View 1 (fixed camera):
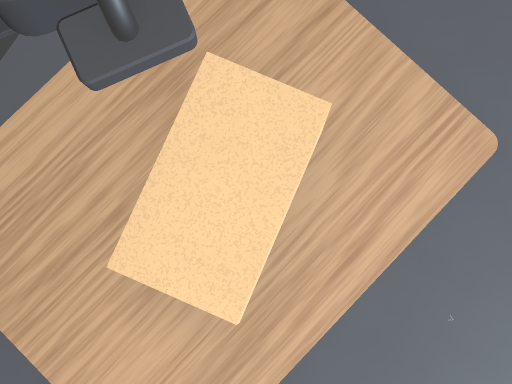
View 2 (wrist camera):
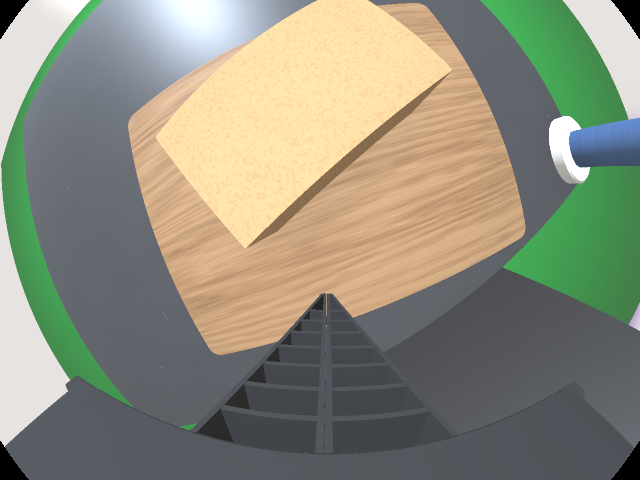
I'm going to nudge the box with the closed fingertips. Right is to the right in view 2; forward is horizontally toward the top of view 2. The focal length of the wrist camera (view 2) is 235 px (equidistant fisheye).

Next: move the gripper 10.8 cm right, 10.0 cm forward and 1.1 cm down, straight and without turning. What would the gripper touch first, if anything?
Nothing

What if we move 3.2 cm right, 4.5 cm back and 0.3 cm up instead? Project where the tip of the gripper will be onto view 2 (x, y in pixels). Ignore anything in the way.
(376, 366)

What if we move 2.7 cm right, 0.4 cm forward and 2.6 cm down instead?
(368, 279)

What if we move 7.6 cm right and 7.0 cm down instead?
(413, 267)

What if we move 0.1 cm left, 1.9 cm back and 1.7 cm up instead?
(325, 345)
